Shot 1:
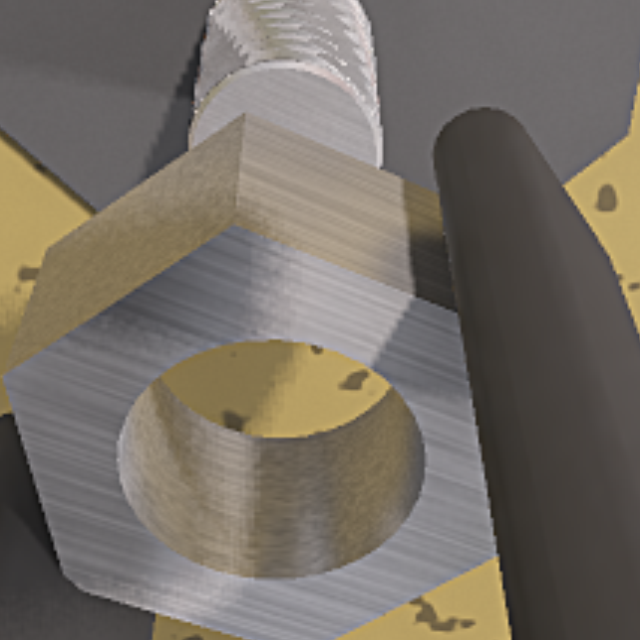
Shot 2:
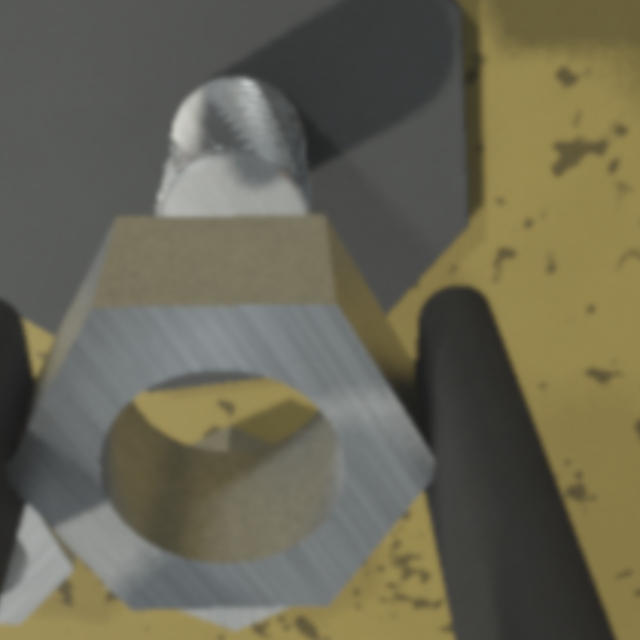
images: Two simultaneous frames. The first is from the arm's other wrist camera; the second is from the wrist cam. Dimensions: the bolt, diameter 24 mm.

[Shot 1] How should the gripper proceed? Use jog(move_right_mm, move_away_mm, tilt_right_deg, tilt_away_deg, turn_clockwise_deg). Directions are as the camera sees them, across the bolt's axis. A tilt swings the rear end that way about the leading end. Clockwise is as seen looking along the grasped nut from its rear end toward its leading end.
jog(0.0, 0.0, 0, 0, 0)
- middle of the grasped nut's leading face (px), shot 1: [278, 333]
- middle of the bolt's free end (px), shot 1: [285, 156]
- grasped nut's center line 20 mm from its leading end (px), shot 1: [273, 465]
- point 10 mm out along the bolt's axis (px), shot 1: [283, 194]
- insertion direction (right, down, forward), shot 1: [-0.05, -0.60, 0.80]
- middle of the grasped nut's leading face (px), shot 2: [228, 367]
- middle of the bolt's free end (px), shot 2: [234, 229]
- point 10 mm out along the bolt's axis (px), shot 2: [233, 258]
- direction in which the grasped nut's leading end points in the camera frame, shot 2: [-0.04, -0.58, 0.82]
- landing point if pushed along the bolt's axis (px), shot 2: [234, 229]
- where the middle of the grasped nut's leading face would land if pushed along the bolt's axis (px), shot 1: [285, 156]
